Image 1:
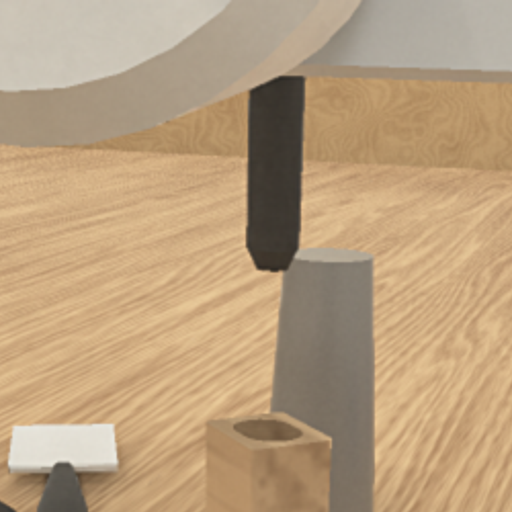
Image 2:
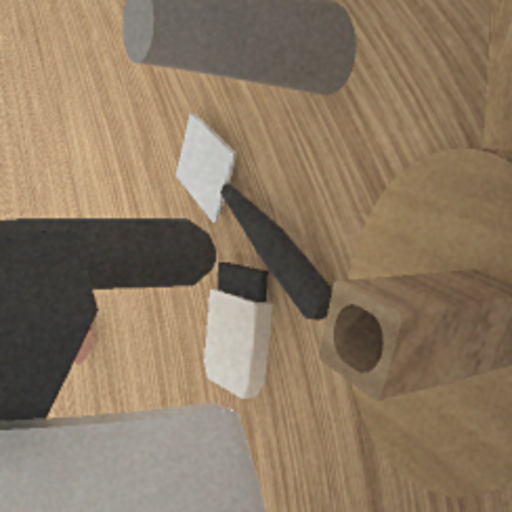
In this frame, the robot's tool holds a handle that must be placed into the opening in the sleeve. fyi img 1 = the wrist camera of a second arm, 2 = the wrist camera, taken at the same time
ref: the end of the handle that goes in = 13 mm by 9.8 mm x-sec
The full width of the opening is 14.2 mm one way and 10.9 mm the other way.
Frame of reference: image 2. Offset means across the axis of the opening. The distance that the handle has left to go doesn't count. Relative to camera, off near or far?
Far
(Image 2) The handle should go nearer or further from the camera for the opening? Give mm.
Nearer, 15 mm.
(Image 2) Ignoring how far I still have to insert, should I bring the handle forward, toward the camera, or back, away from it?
I should bring it forward.
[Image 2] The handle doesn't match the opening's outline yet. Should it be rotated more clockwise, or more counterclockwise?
It should be rotated more counterclockwise.
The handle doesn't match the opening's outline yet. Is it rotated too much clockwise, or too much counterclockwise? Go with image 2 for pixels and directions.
It's rotated too much clockwise.
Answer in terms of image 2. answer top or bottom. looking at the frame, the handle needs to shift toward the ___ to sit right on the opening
bottom
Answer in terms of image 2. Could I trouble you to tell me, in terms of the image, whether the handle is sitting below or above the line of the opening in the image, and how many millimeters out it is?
Above, 17 mm
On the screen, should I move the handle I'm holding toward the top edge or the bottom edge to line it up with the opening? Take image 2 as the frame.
bottom
